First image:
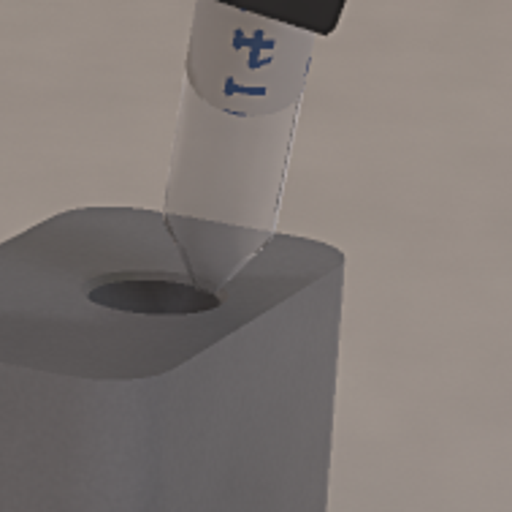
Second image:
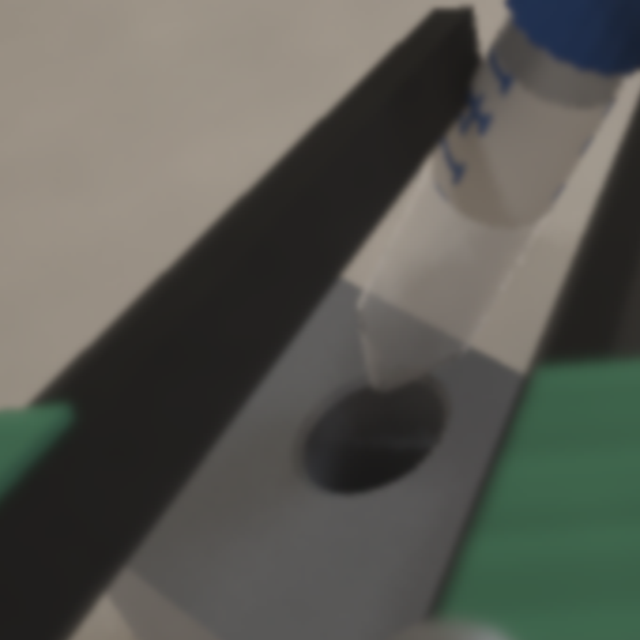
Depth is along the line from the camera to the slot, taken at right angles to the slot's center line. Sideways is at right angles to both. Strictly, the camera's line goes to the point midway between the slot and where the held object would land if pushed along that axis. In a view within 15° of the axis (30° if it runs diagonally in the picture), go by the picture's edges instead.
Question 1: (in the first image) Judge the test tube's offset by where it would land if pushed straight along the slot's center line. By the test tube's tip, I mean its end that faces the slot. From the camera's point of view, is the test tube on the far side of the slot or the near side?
The far side
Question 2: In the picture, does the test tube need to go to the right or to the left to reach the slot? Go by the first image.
It needs to go to the left.
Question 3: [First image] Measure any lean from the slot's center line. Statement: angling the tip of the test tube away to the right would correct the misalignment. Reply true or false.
true
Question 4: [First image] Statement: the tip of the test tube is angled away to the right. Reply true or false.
false
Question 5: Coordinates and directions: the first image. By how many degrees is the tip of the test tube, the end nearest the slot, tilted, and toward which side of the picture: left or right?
4° to the left
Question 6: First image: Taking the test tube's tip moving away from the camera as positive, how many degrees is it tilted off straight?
33°
